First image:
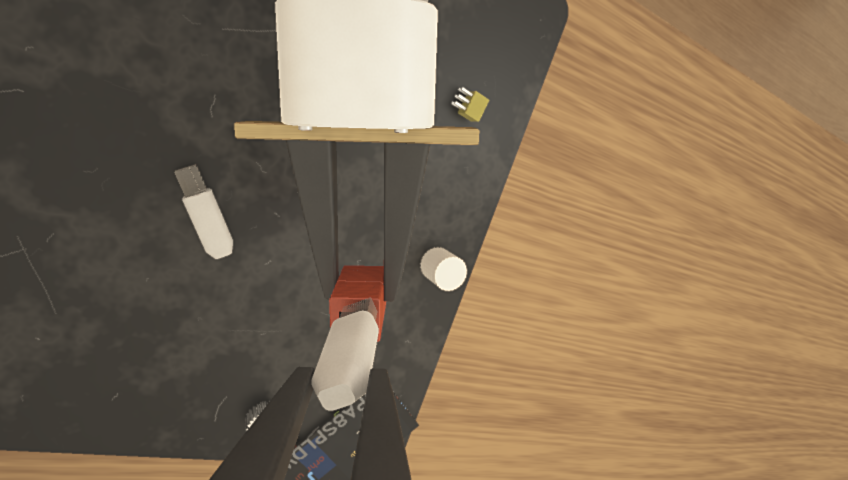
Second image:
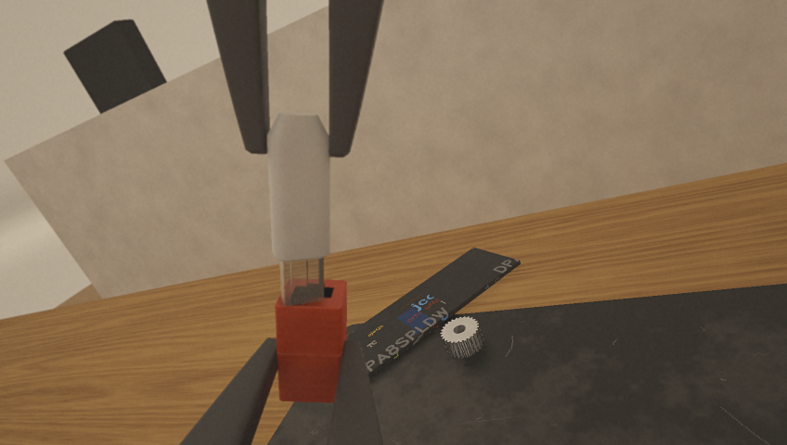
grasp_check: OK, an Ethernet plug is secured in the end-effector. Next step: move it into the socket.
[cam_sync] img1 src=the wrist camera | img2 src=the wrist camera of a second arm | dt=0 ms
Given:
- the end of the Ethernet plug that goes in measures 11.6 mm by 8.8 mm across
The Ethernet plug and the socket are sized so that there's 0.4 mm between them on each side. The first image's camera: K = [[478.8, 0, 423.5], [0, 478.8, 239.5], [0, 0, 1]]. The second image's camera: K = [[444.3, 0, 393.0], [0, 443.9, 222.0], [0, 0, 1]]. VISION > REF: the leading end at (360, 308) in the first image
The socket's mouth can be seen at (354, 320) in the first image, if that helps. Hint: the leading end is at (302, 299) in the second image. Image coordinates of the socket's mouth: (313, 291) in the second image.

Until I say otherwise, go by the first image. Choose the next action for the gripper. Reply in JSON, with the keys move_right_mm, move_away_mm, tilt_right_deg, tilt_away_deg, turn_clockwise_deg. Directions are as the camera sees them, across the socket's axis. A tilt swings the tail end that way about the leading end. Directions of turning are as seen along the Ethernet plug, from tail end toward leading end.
{"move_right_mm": -0.9, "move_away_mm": 5.6, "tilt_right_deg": 0, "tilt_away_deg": 0, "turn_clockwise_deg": 22}
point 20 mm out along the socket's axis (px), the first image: (347, 347)
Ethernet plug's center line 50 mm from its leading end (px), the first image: (339, 387)
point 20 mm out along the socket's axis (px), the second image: (312, 231)
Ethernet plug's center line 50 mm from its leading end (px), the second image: (298, 131)
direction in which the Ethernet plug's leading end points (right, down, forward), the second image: [-0.04, 0.95, 0.31]
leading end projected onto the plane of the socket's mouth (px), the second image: (302, 299)
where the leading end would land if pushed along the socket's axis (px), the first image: (360, 308)

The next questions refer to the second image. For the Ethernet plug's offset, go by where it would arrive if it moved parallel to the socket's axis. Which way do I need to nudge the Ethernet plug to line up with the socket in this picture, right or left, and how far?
Right, 3 mm

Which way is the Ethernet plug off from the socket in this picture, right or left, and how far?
Left, 3 mm
